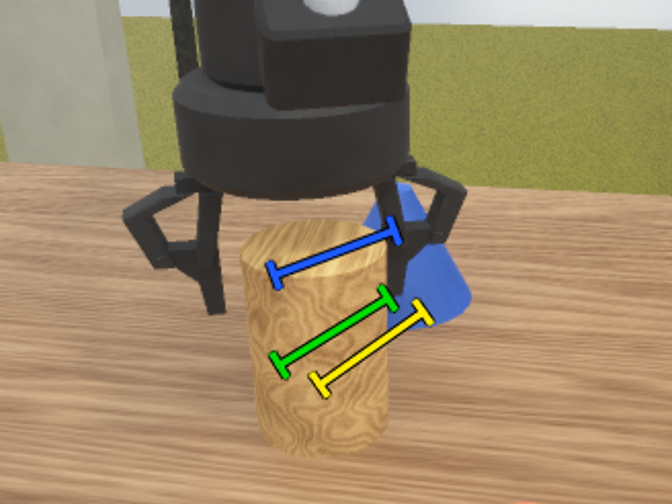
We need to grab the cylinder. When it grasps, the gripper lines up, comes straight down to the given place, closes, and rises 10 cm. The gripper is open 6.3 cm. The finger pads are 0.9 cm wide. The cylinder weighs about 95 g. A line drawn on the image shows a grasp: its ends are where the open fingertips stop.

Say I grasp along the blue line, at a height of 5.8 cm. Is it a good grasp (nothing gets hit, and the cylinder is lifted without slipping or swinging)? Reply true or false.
false
